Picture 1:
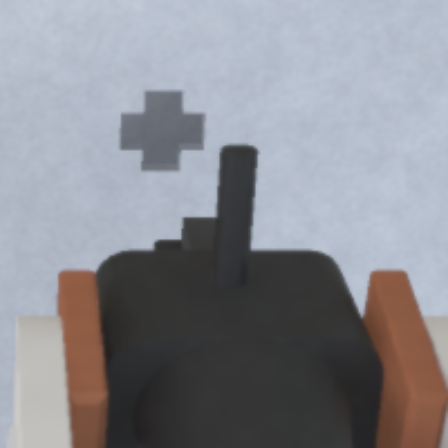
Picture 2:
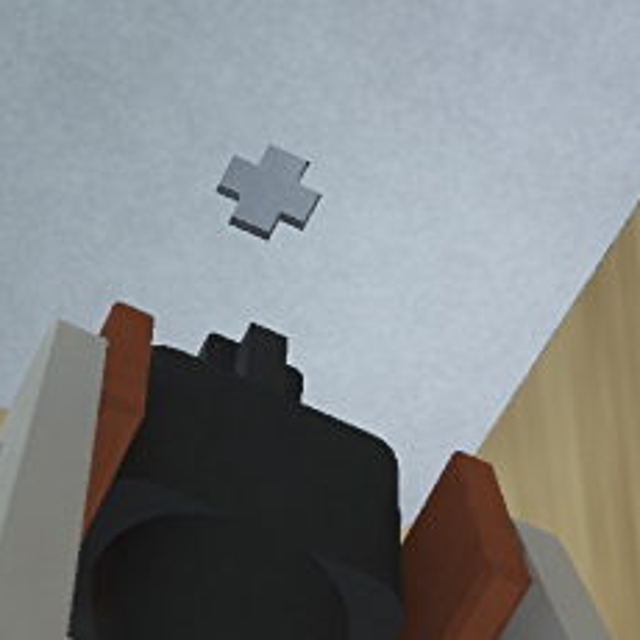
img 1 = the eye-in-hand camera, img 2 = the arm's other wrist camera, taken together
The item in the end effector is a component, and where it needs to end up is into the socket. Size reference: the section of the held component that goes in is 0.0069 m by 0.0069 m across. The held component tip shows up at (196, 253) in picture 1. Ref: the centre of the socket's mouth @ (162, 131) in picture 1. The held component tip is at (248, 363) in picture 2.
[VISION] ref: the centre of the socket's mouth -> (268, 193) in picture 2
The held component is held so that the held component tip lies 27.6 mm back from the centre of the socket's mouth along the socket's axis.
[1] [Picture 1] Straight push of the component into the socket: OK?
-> Yes. It's lined up and straight, so guide it straight in.
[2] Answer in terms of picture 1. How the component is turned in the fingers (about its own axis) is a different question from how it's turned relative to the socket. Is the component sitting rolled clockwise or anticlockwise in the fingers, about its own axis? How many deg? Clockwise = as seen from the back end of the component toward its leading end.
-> 0°
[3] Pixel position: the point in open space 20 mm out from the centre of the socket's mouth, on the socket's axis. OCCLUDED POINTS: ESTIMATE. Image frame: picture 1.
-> (185, 215)
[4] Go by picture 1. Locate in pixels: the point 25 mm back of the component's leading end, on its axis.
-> (238, 408)
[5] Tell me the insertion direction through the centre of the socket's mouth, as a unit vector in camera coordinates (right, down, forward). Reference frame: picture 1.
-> [0.00, -0.45, 0.89]
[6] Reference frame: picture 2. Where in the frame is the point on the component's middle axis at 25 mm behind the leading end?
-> (221, 593)
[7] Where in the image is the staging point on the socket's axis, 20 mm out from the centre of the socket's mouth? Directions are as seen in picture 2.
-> (254, 309)
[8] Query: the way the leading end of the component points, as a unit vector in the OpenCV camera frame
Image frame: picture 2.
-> [0.14, -0.45, 0.88]
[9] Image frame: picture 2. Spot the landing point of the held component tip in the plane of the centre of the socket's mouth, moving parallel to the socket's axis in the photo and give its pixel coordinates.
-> (268, 193)
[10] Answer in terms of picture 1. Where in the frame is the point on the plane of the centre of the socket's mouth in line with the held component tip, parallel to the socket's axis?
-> (162, 131)
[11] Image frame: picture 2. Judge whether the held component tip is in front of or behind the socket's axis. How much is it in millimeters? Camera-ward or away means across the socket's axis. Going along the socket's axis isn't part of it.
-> 0 mm
